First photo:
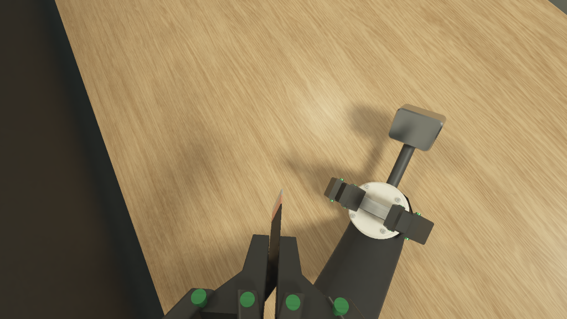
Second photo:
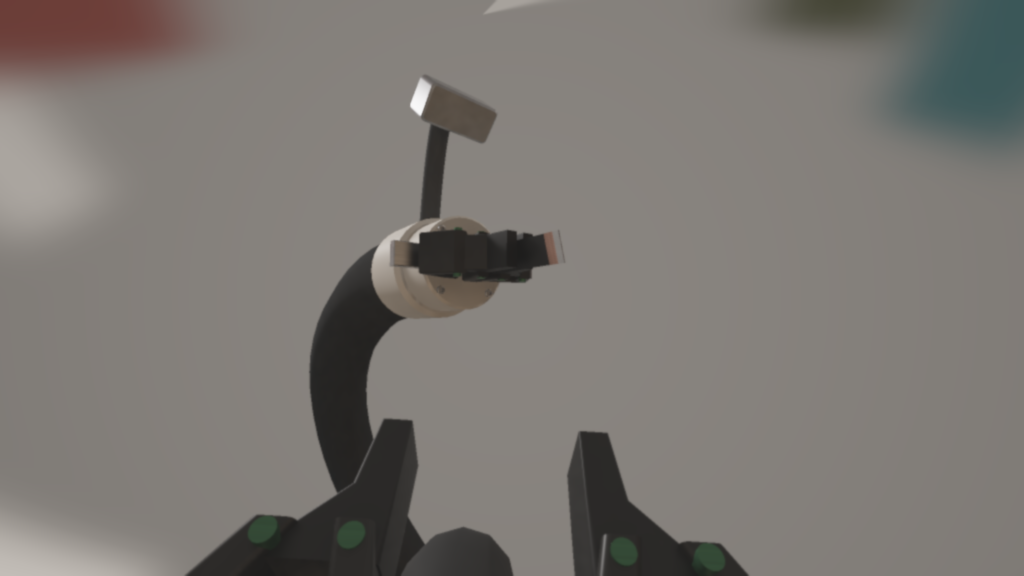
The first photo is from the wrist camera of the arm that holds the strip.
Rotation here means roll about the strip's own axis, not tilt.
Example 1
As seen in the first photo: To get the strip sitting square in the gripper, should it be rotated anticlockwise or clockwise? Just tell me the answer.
anticlockwise
